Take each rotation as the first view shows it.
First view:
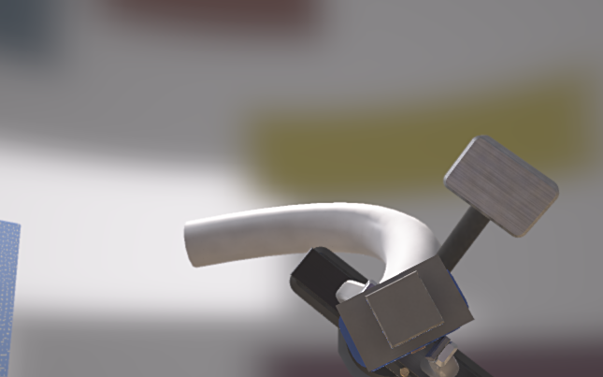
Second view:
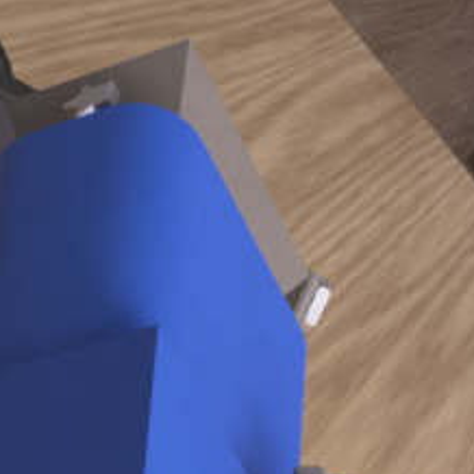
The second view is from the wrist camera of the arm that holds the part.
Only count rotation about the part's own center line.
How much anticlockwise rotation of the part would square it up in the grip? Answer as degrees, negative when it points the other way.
25

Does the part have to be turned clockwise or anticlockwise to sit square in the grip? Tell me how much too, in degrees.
anticlockwise, 25°
